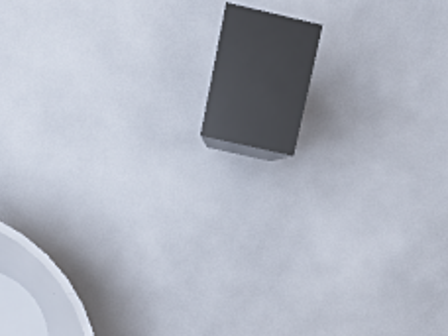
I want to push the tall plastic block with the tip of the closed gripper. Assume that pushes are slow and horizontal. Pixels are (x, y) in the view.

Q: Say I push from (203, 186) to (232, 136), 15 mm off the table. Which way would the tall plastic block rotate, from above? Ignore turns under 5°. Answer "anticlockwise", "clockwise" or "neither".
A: neither
